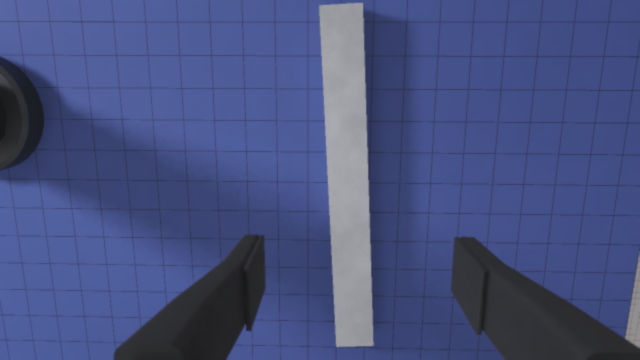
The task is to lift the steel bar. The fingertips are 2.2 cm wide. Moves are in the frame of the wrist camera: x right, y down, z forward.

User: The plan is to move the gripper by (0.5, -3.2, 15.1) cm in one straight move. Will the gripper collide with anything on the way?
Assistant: No
